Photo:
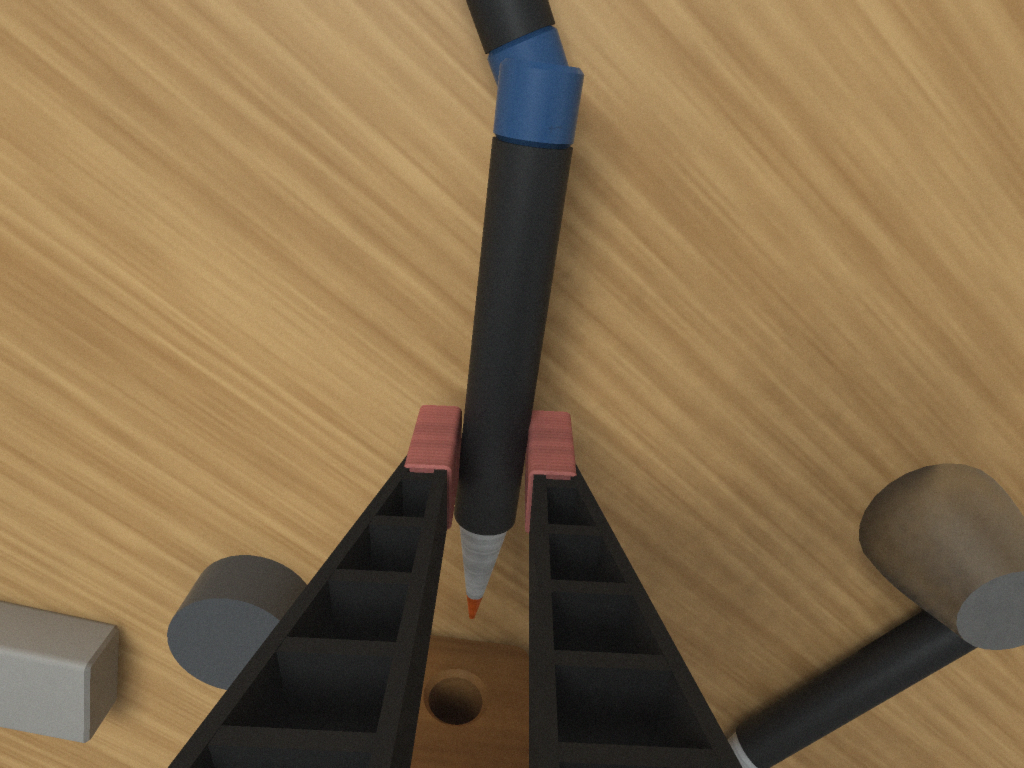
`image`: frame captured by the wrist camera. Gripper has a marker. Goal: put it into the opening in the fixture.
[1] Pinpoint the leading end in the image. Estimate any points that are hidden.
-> (471,616)
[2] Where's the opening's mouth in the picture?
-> (456,696)
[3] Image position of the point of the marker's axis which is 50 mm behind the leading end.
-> (491,463)
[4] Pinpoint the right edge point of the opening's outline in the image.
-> (483,700)
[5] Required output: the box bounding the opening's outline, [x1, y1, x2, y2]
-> [429, 673, 483, 720]
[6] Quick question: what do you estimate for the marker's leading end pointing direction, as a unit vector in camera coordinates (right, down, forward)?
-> [-0.12, 0.89, 0.44]
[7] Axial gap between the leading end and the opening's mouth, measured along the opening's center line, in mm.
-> 35 mm
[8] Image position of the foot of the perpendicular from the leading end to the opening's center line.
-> (470,609)
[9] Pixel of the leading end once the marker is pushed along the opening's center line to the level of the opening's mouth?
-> (457,703)
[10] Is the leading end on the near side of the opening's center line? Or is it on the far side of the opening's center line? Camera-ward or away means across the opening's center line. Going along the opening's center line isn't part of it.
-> Near side
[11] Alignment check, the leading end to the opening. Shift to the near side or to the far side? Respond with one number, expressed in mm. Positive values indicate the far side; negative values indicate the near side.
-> 3
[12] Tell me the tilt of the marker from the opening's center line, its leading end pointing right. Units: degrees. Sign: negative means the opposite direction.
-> 2
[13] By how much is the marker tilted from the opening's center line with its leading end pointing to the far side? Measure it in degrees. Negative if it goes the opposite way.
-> 1
